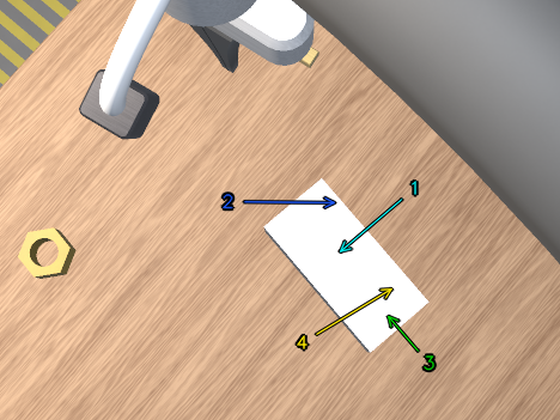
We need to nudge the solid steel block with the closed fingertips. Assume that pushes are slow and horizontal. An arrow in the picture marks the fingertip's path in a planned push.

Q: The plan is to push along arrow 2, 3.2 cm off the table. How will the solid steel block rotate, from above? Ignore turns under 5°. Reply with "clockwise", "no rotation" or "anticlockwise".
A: clockwise
